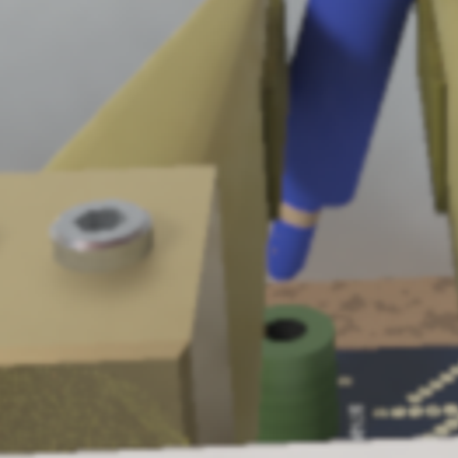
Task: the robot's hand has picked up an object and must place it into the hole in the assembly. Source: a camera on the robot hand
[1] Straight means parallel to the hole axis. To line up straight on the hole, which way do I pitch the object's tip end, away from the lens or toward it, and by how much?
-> Toward the lens, 2°
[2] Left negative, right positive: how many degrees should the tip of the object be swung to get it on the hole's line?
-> 17°
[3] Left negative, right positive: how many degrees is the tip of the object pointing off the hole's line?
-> -17°
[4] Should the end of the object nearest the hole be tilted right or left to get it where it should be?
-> right
